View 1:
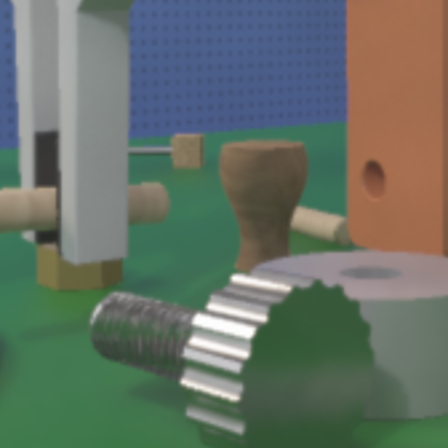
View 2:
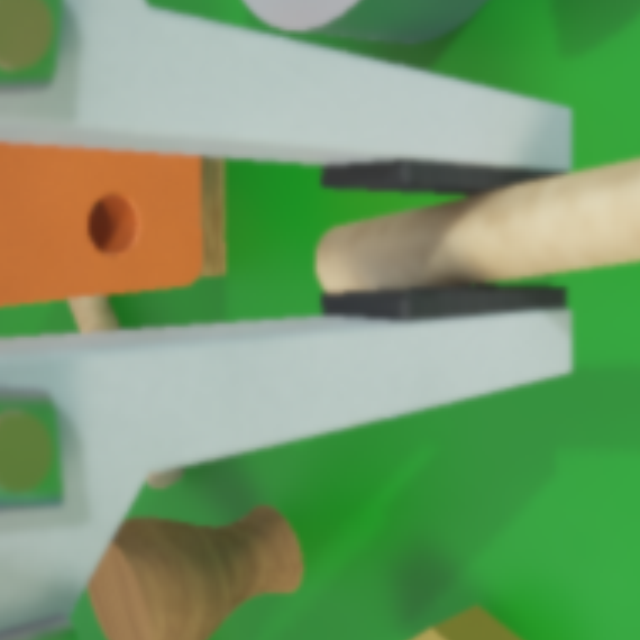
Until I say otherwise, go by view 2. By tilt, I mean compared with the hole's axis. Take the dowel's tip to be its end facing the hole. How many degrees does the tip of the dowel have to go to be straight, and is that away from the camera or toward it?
4.4°, toward the camera
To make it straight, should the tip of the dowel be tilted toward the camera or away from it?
The tip should be tilted 4.4° toward the camera.
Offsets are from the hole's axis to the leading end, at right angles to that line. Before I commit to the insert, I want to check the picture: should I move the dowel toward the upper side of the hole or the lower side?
Move it toward the upper side in the picture.
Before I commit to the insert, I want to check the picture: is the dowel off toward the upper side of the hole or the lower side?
It's off toward the lower side in the picture.
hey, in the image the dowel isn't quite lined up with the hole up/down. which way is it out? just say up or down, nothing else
down
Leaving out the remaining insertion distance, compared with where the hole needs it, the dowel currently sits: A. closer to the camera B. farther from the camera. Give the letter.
B
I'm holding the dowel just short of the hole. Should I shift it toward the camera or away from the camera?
I should shift it toward the camera.
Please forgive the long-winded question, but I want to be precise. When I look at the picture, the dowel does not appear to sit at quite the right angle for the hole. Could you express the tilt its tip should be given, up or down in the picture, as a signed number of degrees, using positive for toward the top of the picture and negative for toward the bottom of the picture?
+8.7°
